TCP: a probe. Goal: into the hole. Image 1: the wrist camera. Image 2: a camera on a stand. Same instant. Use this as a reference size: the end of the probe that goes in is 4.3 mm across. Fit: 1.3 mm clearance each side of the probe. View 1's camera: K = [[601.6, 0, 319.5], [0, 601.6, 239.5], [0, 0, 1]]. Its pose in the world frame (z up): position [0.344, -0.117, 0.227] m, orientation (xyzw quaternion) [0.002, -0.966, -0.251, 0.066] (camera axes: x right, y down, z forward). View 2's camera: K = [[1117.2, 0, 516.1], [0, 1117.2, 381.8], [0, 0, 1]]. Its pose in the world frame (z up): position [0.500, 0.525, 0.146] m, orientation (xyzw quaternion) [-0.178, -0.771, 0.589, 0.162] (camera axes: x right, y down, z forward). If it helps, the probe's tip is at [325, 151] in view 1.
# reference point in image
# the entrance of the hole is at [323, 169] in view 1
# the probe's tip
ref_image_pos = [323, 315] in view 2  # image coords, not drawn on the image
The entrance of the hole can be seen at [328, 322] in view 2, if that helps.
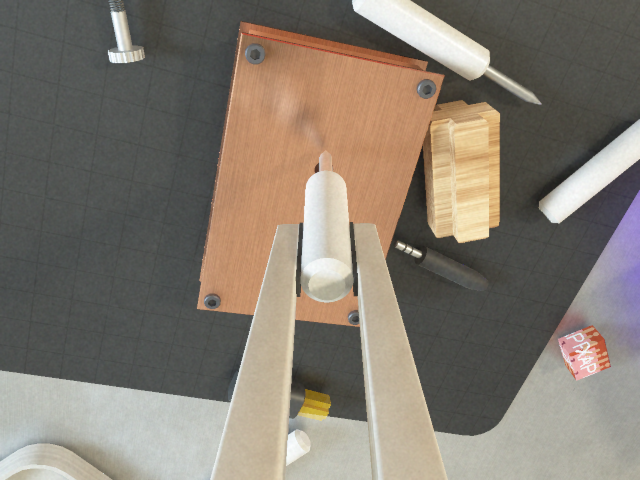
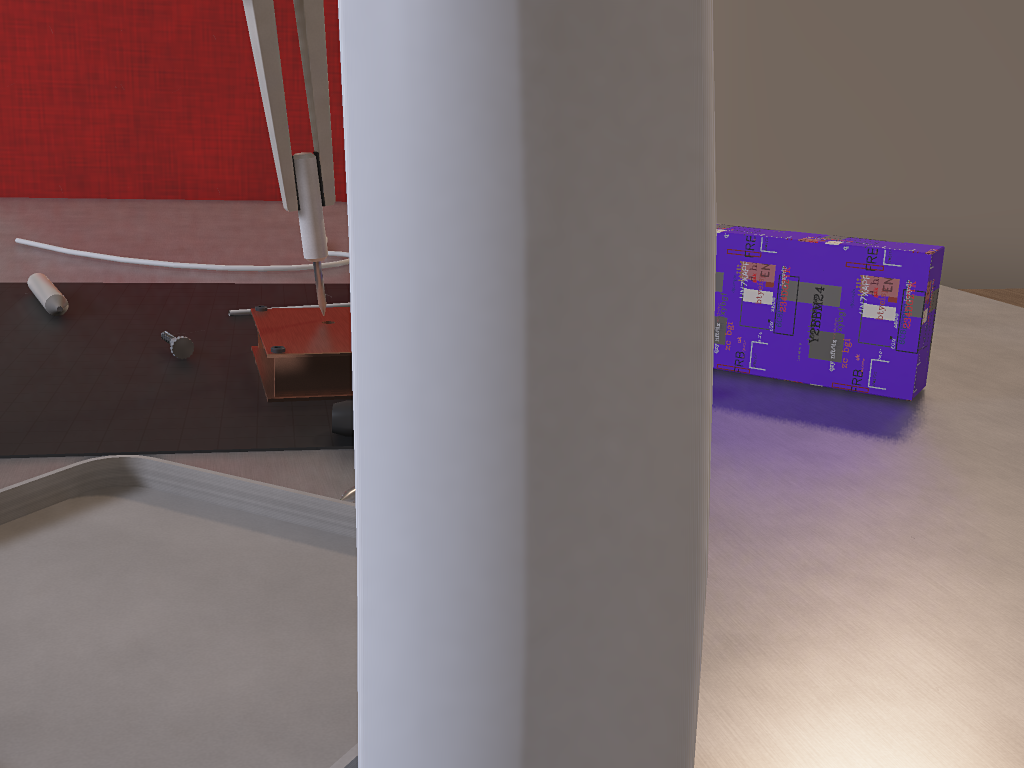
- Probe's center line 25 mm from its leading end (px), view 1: [325, 179]
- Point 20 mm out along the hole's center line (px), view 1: [331, 192]
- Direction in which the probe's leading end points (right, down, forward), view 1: [0.00, -0.50, 0.87]
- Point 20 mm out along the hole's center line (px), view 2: [328, 285]
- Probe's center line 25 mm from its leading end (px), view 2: [318, 270]
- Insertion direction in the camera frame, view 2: [-0.04, 0.97, 0.25]
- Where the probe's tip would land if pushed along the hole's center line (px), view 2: [323, 319]
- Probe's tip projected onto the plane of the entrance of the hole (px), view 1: [324, 149]
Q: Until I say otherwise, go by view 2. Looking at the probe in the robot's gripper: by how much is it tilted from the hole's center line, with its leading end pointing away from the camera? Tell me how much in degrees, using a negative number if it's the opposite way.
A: +3
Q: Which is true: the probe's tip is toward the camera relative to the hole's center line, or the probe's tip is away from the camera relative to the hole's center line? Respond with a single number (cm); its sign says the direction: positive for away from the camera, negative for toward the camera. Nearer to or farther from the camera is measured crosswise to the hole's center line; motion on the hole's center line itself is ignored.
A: +0.76
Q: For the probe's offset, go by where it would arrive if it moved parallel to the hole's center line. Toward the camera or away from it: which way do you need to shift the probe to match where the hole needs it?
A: Toward
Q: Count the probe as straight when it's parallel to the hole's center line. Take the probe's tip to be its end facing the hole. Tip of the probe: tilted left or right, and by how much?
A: Right by 7°
